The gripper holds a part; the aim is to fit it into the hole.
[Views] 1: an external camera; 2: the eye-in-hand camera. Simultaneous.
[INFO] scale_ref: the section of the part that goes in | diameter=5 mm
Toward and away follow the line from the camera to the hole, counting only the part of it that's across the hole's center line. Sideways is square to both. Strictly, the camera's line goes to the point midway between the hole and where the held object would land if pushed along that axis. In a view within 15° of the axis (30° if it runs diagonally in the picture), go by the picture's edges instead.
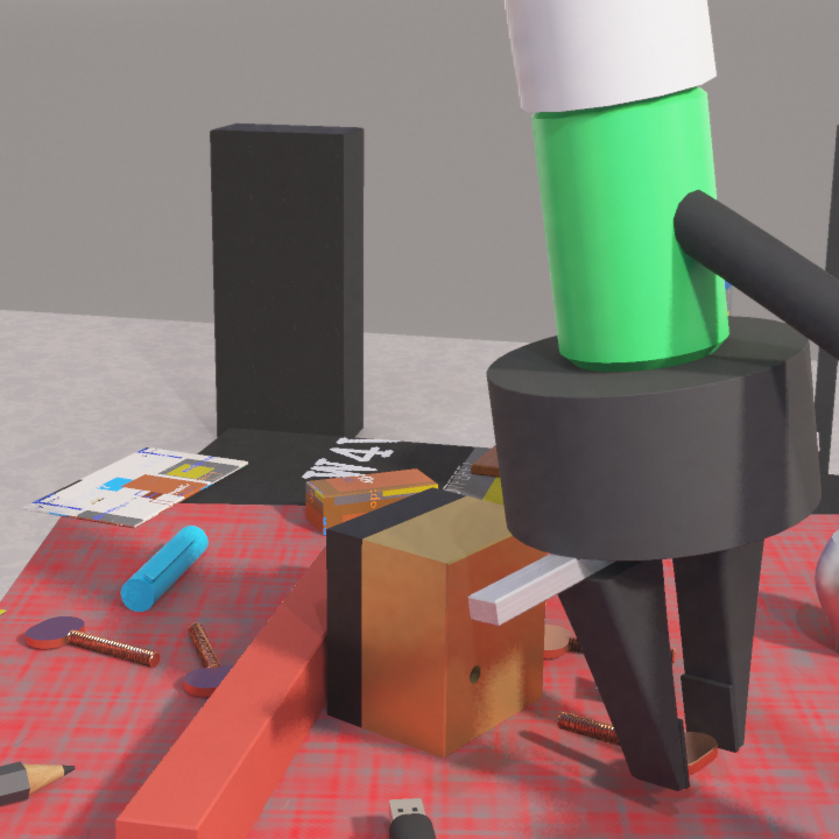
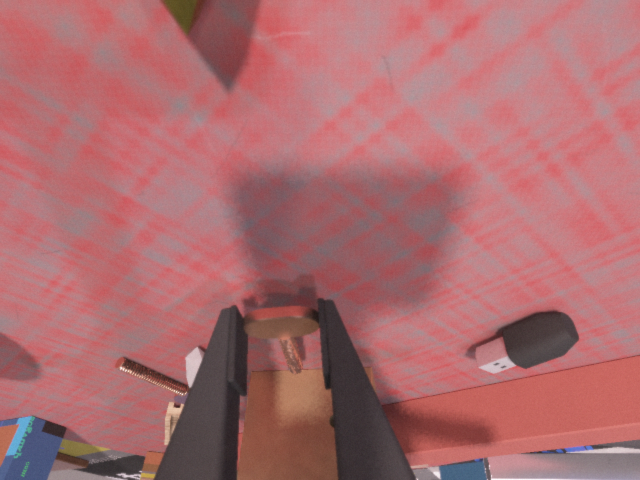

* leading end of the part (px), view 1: [562, 720]
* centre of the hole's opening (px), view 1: [475, 674]
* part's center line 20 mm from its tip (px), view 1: [619, 736]
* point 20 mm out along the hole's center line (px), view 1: [535, 694]
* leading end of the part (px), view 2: [296, 367]
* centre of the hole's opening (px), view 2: [336, 420]
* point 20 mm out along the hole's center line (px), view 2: [328, 401]
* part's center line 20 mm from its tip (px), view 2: [290, 348]
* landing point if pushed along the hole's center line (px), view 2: [307, 390]
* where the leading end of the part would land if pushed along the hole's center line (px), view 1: [497, 698]
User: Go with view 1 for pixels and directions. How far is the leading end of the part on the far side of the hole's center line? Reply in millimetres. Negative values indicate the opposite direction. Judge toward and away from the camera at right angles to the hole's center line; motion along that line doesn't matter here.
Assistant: 15
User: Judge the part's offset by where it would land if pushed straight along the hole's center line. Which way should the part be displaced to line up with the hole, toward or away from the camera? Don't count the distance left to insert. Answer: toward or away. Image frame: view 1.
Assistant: toward
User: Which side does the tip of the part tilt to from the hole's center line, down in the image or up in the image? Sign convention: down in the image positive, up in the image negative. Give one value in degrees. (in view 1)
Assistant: 2
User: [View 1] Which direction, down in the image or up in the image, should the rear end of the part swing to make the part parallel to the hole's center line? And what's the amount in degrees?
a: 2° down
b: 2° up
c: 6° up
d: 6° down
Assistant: a
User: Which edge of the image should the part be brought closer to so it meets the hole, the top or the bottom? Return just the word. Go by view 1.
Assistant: top
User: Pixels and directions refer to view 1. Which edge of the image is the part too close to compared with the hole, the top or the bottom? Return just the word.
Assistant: bottom
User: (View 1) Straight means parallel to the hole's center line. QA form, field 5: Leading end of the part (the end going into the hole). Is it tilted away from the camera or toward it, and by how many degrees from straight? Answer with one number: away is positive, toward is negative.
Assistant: 9°
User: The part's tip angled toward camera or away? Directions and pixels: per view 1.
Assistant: away
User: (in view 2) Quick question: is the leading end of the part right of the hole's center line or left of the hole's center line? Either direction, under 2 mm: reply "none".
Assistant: left
